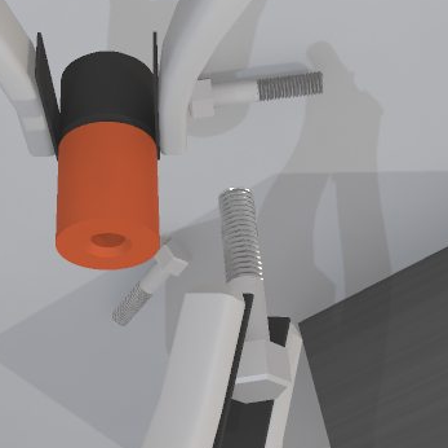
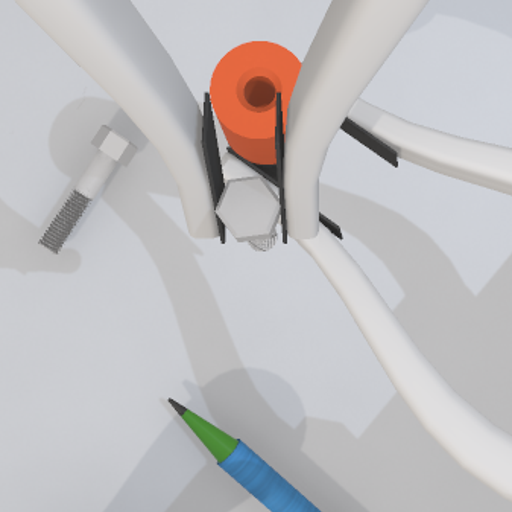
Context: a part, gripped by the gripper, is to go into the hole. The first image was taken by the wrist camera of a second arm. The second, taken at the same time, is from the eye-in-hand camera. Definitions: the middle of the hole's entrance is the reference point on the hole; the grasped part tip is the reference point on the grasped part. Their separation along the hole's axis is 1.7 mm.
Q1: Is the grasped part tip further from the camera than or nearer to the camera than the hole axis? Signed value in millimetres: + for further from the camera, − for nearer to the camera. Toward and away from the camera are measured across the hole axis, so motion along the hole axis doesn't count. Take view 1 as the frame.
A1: -18.0

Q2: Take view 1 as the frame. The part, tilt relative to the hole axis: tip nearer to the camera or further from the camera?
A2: Further
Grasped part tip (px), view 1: (235, 195)
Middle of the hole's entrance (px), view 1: (107, 245)
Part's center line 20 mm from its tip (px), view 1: (246, 302)
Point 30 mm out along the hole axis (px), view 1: (107, 400)
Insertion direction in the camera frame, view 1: [-0.04, -0.87, 0.49]
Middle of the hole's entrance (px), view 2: (259, 89)
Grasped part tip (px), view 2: (262, 236)
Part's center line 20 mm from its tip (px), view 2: (254, 220)
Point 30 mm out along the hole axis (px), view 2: (244, 34)
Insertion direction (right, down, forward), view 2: [0.03, 0.05, 1.00]
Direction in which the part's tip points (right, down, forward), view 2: [0.02, 0.02, 1.00]
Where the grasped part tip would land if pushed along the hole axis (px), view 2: (262, 238)
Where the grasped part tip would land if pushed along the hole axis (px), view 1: (234, 187)
